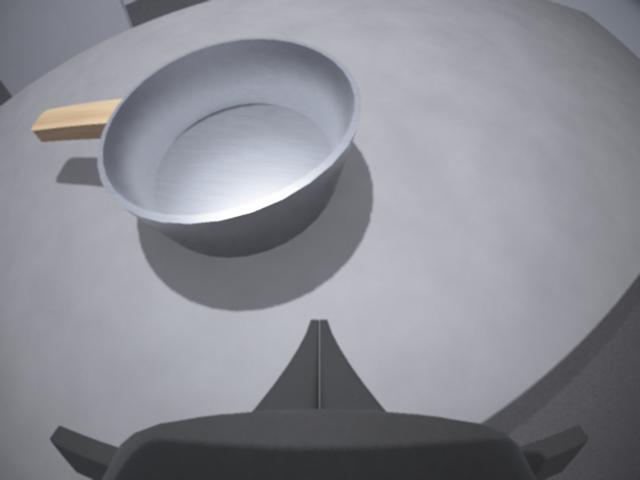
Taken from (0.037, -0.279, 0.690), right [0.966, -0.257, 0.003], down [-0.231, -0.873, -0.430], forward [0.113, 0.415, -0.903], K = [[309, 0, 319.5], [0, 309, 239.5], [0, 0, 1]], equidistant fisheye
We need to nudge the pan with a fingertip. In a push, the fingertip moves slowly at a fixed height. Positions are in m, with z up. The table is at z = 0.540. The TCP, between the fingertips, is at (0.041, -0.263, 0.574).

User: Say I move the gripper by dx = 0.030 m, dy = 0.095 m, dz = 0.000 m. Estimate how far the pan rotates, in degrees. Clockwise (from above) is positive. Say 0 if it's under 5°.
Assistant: -24

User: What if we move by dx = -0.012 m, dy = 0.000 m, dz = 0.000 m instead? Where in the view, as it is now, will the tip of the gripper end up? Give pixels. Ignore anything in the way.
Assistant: (288, 342)
